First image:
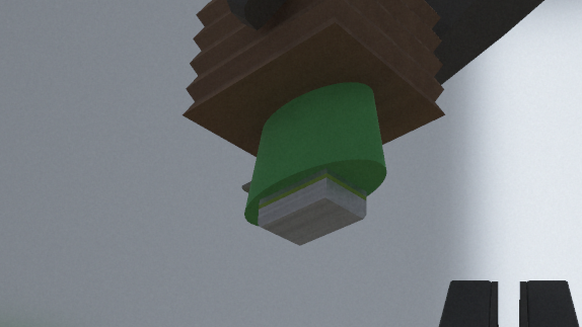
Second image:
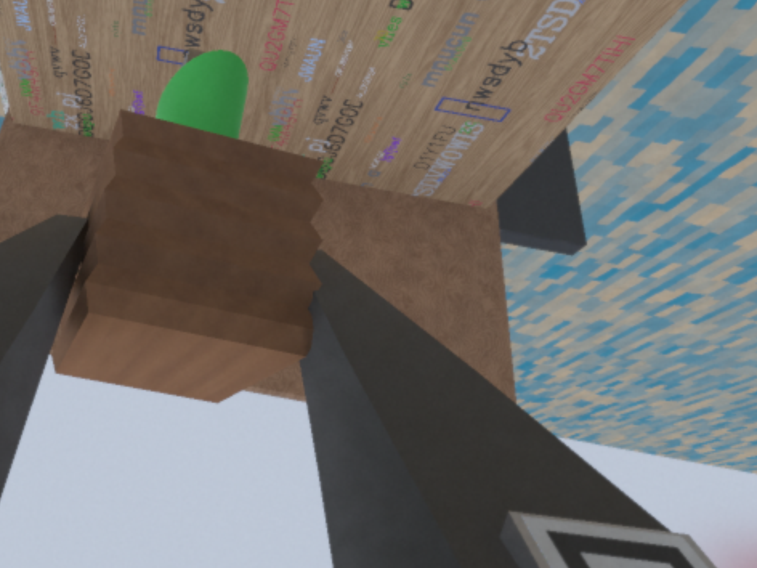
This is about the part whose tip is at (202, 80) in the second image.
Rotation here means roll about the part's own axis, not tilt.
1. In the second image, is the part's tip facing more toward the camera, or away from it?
away

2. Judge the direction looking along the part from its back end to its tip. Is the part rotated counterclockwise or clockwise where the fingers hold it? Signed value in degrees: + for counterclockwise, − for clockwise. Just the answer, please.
-11.1

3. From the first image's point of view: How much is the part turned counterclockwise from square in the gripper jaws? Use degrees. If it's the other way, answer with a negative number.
11.1

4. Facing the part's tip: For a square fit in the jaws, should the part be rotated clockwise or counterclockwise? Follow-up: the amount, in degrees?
clockwise, 11.1°

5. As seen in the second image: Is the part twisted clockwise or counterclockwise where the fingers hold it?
clockwise
